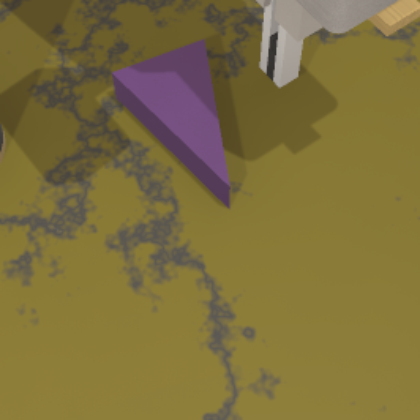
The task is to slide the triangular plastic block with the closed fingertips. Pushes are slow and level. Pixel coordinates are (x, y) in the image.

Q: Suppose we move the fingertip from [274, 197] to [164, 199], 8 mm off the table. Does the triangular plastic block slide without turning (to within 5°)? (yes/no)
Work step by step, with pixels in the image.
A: In the image, it goes mostly left.
The center of mass is at [181, 109].
The push's line passes below the center of mass.
Pushing left, below the center of mass, turns it clockwise.
Answer: no
